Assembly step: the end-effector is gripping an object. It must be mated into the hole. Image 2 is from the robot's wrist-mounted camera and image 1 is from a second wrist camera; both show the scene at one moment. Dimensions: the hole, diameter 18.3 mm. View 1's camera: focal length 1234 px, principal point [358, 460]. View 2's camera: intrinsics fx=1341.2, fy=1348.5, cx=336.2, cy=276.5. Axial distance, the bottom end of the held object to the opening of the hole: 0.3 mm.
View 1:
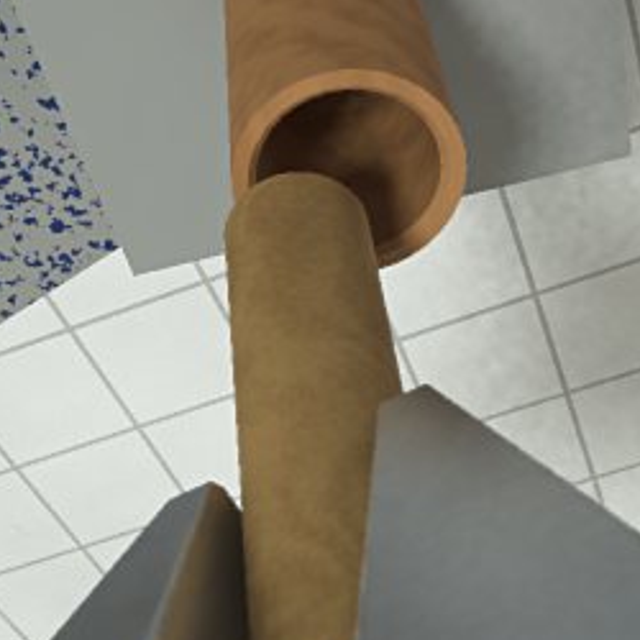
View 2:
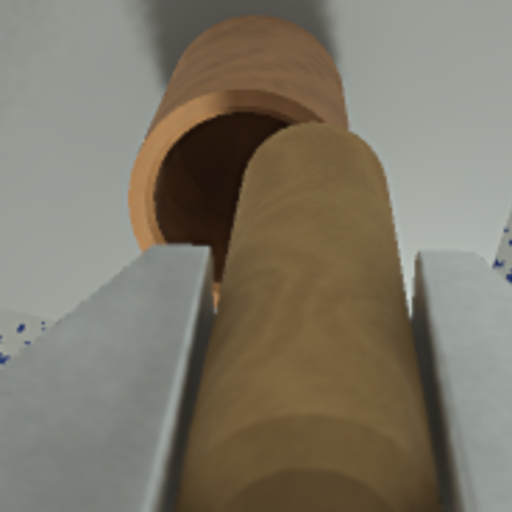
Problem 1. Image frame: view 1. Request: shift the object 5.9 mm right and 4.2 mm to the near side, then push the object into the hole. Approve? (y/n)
Yes. It's already straight, so go ahead.
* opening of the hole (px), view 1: [349, 179]
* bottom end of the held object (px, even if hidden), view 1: [295, 224]
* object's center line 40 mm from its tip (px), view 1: [335, 518]
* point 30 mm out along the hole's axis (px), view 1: [382, 382]
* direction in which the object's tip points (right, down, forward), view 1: [-0.11, -0.70, 0.70]
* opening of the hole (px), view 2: [244, 203]
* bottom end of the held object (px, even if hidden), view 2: [315, 188]
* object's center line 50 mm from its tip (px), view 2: [310, 401]
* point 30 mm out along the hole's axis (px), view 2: [230, 313]
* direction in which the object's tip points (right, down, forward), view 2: [-0.01, -0.33, 0.94]
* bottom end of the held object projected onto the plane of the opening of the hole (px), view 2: [315, 188]
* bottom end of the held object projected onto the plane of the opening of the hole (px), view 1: [295, 222]
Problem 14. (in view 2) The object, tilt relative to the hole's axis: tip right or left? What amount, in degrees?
right, 1°
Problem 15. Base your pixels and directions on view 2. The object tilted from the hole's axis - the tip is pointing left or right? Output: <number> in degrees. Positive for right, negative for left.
+1
